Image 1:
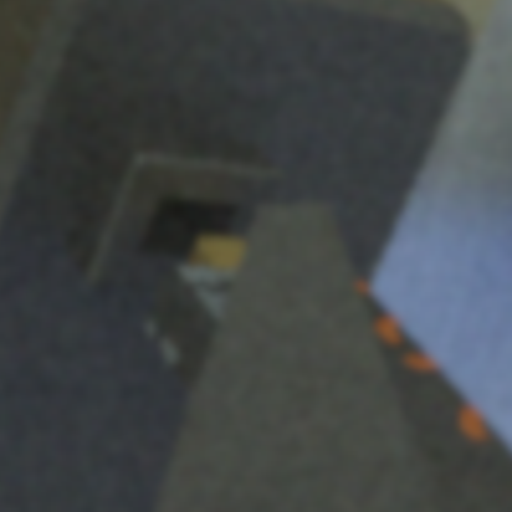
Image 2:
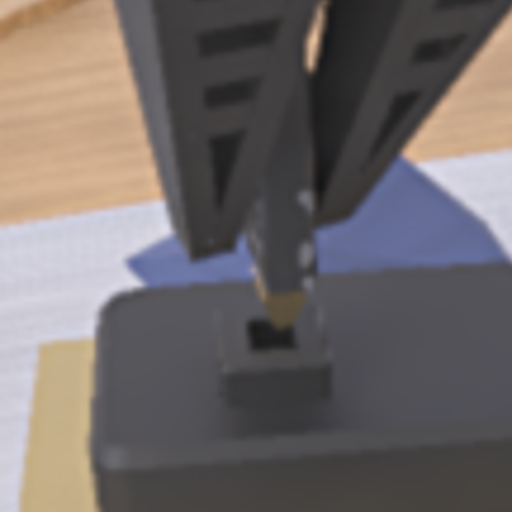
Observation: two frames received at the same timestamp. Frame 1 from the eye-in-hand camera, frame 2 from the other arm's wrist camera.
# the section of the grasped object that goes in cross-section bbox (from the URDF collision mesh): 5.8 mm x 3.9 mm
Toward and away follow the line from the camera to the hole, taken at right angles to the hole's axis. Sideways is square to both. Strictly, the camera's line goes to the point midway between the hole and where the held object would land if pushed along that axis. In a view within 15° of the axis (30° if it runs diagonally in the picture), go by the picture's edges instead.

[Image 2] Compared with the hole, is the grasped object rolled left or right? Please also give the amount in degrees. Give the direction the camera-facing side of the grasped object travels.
4.8° right
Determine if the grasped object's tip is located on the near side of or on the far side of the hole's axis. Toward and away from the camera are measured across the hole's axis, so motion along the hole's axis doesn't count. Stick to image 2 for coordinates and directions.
Far side
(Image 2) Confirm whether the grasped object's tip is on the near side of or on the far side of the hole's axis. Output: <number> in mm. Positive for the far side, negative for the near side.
2.2
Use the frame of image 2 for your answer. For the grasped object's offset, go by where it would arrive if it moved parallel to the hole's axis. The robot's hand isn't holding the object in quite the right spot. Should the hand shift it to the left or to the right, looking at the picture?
It should shift it to the left.
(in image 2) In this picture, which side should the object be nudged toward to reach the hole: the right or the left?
It should be nudged toward the left.
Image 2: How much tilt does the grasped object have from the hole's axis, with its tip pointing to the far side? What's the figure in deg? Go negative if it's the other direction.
0.0
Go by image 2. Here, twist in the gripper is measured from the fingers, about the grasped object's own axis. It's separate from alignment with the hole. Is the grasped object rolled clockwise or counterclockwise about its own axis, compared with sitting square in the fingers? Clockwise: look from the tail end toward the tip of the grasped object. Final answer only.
Clockwise
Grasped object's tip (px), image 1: (210, 247)
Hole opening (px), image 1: (188, 229)
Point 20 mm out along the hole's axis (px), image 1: (328, 404)
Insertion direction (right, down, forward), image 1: [-0.46, -0.40, 0.79]
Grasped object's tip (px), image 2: (281, 320)
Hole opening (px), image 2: (271, 333)
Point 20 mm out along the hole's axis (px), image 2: (260, 129)
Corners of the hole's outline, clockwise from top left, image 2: (245, 319), (292, 316), (298, 348), (249, 352)
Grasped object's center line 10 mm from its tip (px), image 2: (276, 222)
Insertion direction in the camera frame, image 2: [0.03, 0.85, 0.52]
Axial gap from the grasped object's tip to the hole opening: 0.1 mm
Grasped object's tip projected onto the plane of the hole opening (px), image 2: (281, 322)
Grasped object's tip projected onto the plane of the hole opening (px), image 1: (209, 246)
